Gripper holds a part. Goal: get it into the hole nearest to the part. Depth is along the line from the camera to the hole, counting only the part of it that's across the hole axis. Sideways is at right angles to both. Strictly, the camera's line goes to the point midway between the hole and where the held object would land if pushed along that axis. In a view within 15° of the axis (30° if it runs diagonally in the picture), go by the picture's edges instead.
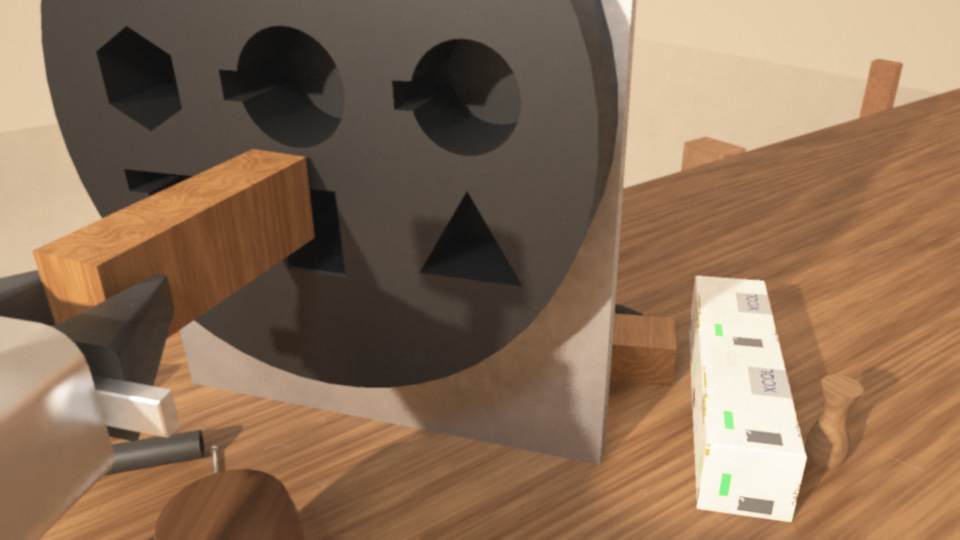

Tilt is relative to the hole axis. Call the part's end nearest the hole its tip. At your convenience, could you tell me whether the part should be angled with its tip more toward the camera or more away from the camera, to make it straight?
Away

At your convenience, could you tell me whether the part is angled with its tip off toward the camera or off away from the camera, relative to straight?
Toward

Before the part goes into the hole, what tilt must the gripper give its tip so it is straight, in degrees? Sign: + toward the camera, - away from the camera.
-3.5°

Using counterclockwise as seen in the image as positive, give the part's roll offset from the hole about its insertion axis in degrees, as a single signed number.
-1.5

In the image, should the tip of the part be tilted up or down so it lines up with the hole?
up

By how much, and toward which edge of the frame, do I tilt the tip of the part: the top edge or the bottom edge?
2.9° toward the top edge

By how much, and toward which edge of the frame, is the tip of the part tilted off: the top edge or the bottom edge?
2.9° toward the bottom edge

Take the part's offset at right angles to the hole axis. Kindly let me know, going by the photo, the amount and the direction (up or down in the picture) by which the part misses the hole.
Up, 19.1 mm

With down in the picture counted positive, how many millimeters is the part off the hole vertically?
-19.1 mm
